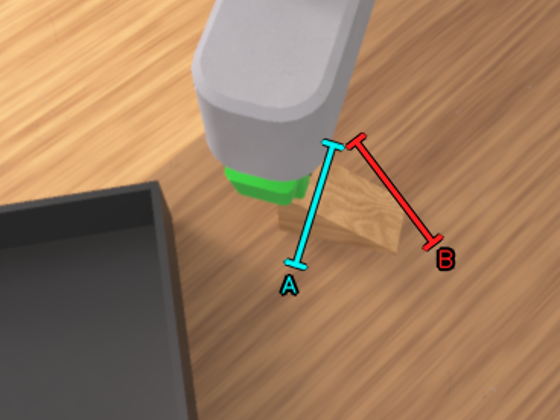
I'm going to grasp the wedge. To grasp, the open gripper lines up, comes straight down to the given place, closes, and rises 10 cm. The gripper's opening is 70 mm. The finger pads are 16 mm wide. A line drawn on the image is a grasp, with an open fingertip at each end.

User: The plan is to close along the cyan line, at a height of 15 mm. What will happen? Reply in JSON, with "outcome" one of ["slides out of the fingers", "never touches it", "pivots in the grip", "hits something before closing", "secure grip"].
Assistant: {"outcome": "secure grip"}
